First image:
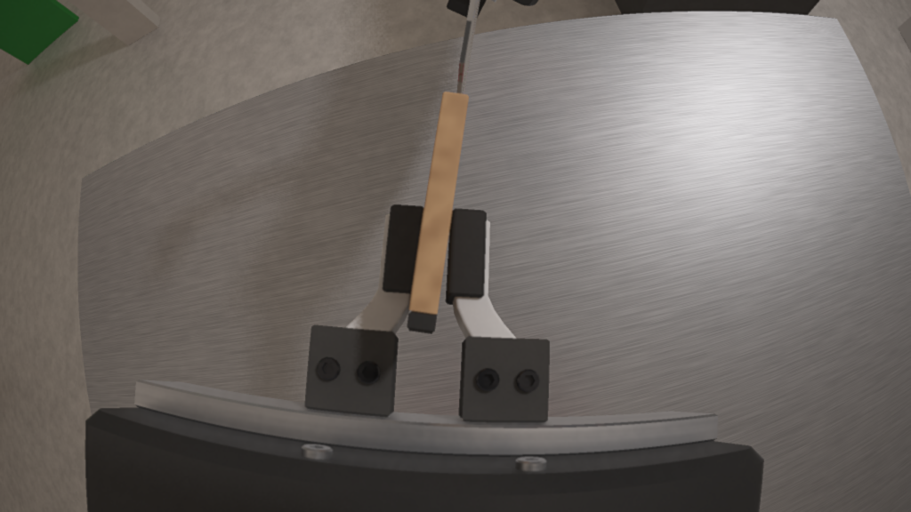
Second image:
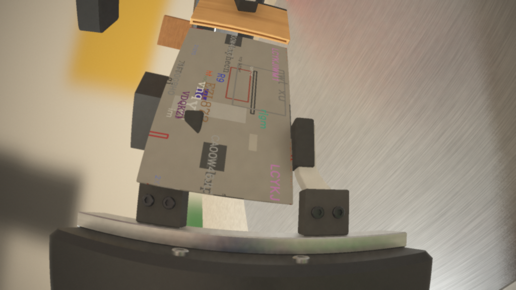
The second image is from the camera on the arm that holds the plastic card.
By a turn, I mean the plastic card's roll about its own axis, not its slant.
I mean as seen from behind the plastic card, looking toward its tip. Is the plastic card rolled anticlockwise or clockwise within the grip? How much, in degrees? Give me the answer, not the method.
11 deg clockwise
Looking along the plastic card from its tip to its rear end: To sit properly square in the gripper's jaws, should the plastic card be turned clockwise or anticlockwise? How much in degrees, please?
11 deg clockwise
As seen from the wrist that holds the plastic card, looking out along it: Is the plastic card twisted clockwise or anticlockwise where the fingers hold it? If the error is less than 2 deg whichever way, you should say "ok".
clockwise
